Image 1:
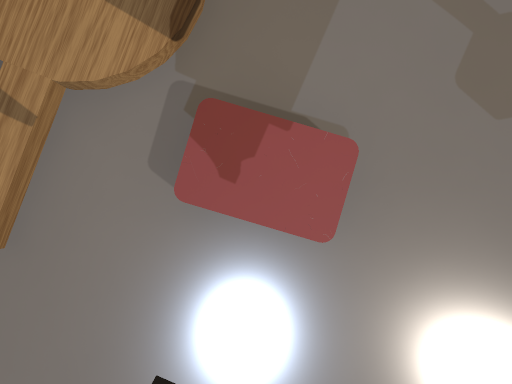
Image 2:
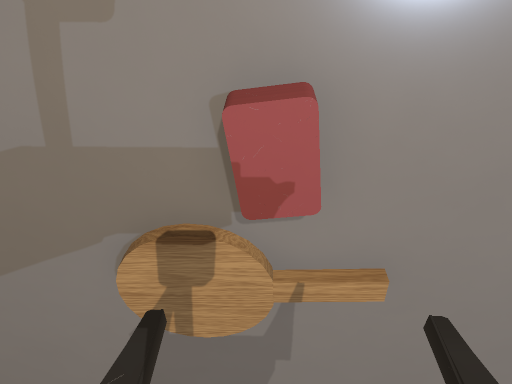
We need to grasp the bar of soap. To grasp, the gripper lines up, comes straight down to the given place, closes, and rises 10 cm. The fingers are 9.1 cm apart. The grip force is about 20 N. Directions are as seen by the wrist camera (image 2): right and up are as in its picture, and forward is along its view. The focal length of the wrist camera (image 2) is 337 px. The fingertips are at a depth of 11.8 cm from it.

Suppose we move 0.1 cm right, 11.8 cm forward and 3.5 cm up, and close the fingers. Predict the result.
It slips out as the fingers close.

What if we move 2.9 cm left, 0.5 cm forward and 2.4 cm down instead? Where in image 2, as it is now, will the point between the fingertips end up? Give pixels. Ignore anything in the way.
(213, 379)

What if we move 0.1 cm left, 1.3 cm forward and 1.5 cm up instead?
(288, 266)
